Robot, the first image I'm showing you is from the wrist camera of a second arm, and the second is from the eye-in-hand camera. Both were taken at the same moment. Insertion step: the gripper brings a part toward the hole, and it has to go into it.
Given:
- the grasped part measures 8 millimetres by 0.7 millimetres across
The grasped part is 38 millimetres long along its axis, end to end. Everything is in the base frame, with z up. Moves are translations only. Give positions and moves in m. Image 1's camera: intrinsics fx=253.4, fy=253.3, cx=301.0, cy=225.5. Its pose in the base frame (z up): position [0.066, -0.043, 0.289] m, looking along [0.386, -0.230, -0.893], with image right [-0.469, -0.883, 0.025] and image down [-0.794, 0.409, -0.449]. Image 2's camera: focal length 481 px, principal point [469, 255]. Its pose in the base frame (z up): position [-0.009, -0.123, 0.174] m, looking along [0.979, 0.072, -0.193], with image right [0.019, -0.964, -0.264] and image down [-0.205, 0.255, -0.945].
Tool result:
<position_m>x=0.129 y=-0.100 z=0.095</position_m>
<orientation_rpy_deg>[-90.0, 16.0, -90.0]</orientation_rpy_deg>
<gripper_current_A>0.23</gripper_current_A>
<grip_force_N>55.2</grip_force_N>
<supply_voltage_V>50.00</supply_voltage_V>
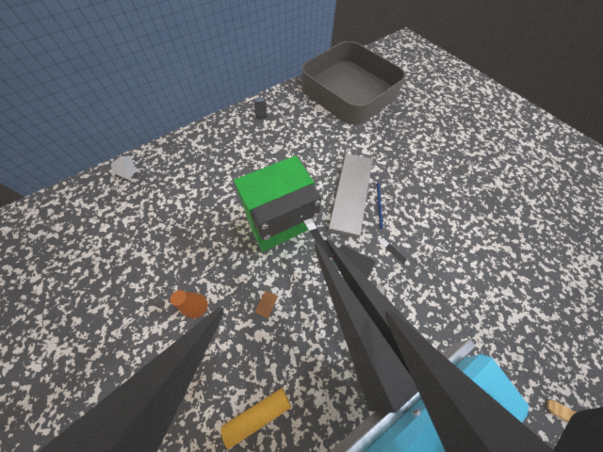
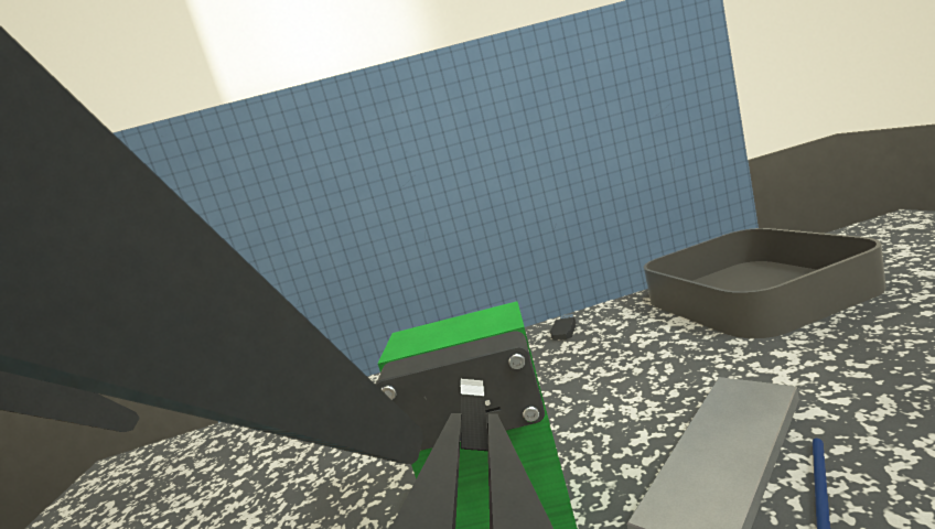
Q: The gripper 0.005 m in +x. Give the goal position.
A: x=0.134 y=-0.100 z=0.095

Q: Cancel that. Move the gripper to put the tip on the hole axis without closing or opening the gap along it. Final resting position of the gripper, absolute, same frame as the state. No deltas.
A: x=0.129 y=-0.102 z=0.074
